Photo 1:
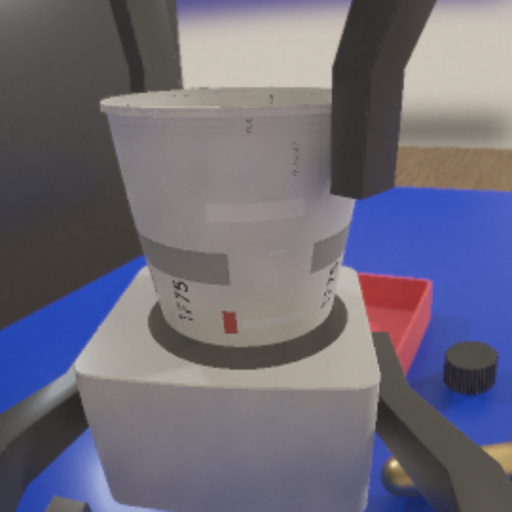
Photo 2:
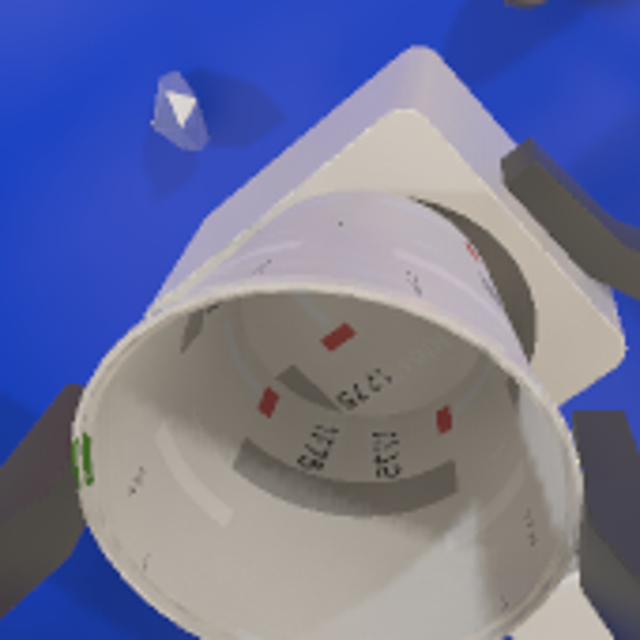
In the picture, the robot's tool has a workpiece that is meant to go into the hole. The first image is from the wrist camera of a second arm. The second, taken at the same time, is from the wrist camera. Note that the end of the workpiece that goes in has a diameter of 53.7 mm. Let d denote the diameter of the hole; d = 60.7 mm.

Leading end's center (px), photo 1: (246, 301)
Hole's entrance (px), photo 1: (247, 312)
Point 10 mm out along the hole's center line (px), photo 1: (246, 282)
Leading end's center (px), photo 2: (363, 310)
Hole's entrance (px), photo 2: (390, 330)
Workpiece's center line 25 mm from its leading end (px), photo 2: (349, 374)
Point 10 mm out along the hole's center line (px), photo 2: (386, 355)
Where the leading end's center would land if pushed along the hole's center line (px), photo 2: (363, 310)
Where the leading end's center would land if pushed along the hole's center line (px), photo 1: (246, 301)
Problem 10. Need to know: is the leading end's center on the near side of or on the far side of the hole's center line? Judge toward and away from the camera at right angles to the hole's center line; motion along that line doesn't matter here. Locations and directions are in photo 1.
Far side
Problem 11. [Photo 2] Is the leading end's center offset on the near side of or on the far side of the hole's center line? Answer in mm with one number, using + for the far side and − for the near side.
-4
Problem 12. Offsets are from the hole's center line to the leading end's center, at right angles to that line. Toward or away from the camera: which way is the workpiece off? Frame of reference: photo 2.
Toward the camera
